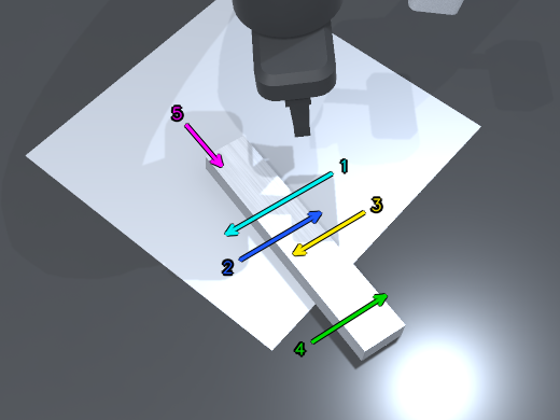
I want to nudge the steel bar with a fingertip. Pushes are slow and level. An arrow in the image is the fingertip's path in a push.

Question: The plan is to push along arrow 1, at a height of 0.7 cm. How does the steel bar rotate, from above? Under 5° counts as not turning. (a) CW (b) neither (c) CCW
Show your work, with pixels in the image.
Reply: The push goes from (331, 173) to (227, 233).
In the image, it goes mostly left.
The center of mass is at (299, 241).
The push's line passes above the center of mass.
Pushing left, above the center of mass, turns it counterclockwise.
Answer: c
